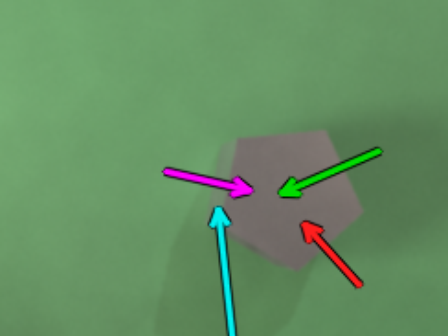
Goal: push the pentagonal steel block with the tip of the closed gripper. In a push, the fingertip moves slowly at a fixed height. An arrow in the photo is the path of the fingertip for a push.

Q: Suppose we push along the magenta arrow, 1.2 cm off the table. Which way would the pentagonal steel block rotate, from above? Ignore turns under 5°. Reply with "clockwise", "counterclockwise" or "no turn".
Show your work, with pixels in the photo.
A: The push goes from (166, 171) to (249, 190).
In the photo, it goes mostly right.
The center of mass is at (277, 195).
The push's line passes through the center of mass.
Pushing right, through the center of mass, slides it with almost no turn.
Answer: no turn
